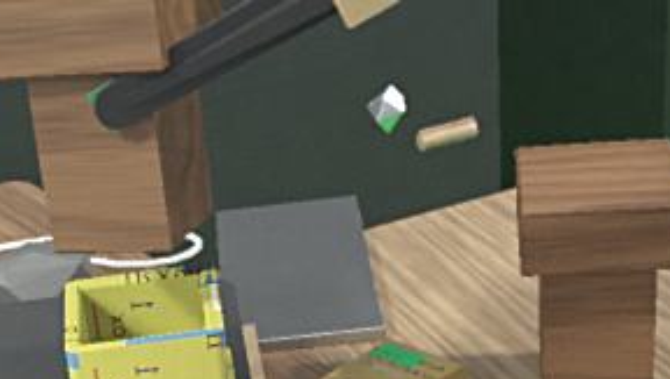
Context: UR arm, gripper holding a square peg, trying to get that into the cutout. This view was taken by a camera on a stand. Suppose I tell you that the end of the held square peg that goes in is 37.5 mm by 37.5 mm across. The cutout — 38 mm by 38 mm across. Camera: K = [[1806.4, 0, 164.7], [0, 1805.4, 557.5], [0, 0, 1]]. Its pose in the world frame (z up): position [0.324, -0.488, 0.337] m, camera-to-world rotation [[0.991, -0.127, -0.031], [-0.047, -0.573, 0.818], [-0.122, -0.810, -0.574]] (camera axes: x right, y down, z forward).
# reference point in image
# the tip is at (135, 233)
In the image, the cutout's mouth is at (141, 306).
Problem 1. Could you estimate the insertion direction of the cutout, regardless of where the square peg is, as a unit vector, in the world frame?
[0.00, 0.00, -1.00]
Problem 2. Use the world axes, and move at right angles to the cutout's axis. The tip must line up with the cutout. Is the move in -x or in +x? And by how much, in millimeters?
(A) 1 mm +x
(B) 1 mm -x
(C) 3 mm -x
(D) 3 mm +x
B
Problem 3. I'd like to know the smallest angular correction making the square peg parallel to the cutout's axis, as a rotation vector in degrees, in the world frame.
[8, 0, 0]
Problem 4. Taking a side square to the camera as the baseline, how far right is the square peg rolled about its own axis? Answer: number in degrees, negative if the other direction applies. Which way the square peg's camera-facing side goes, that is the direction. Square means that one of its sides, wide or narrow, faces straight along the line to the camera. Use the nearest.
-24
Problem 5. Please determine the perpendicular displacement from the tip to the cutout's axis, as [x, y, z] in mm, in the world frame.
[-1.2, -2.3, 0.0]
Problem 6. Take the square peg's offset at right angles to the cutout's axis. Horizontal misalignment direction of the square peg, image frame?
right
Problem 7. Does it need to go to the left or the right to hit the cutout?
left
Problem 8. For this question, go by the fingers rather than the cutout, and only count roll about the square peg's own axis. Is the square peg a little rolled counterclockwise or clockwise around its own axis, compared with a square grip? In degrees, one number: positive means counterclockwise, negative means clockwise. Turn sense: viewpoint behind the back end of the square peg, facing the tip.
-22
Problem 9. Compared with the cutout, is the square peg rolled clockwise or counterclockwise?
Clockwise
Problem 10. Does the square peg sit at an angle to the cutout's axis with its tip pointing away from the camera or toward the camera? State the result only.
Toward
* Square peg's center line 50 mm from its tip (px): (112, 66)
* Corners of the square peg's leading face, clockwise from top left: (57, 253), (103, 215), (210, 213), (170, 252)
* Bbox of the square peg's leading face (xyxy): [57, 213, 210, 253]
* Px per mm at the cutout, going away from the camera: 1.5
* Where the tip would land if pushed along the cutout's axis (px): (145, 302)
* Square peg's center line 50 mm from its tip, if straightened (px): (112, 73)
